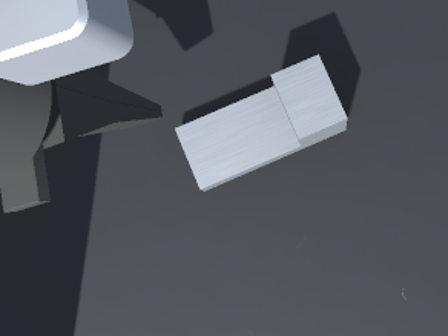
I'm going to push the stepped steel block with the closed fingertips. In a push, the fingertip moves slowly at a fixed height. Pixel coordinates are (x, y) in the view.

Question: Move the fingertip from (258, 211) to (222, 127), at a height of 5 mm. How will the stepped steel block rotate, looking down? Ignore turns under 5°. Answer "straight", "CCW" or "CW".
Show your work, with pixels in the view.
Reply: In the view, it goes mostly up.
The center of mass is at (279, 119).
The push's line passes left of the center of mass.
Pushing up, left of the center of mass, turns it clockwise.
Answer: CW
